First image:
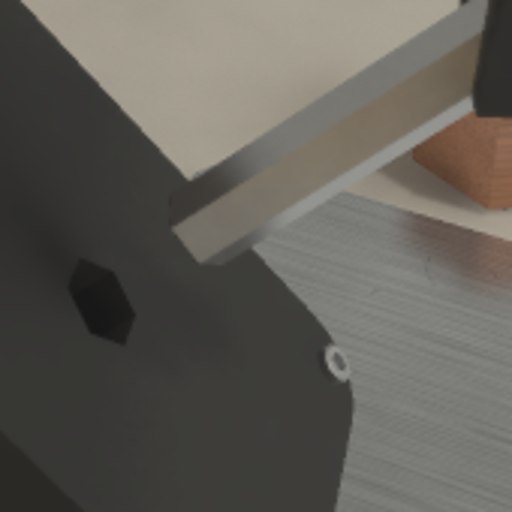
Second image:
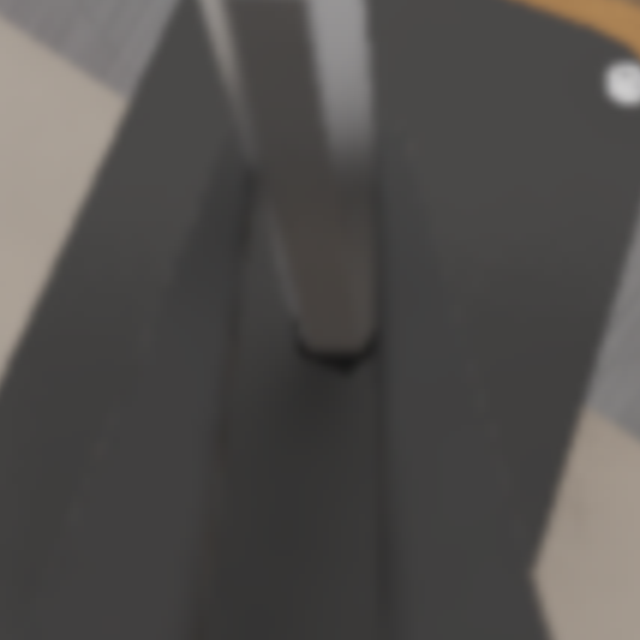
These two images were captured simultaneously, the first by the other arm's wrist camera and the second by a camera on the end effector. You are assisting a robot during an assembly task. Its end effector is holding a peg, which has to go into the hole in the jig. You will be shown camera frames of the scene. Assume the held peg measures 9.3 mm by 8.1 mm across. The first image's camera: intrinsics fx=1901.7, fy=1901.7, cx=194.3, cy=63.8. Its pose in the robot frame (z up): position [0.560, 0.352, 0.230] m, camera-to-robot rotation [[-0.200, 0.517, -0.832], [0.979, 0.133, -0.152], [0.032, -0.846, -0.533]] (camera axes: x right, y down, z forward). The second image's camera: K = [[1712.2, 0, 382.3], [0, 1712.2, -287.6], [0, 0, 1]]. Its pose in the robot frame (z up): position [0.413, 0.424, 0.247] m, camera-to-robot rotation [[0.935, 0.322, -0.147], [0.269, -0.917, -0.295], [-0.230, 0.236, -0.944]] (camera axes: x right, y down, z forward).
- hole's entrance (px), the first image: x=102, y=301
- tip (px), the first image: x=192, y=231
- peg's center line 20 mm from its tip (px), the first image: x=342, y=137
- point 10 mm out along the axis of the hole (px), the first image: x=169, y=262
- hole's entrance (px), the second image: x=339, y=321
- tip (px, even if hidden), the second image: x=336, y=306
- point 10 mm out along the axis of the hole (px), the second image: x=341, y=299
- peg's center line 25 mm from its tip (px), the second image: x=324, y=233
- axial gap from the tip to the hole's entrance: 1.5 cm
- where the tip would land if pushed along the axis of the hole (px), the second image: x=334, y=337
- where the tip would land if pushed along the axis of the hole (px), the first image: x=91, y=291
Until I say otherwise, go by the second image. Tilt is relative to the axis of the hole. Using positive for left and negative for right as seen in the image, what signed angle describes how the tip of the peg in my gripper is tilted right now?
-3°
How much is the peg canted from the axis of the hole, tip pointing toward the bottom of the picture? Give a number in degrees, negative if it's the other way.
1
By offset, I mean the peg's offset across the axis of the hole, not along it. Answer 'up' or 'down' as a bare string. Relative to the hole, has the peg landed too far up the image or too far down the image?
down
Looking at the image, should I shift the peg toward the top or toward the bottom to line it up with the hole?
Shift it toward the top of the image.
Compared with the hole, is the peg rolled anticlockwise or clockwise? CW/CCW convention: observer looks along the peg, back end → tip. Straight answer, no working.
anticlockwise
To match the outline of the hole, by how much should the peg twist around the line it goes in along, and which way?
Clockwise, 19°.
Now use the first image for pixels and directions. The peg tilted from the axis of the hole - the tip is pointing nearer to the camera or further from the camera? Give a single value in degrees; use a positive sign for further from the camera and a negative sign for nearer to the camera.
-3
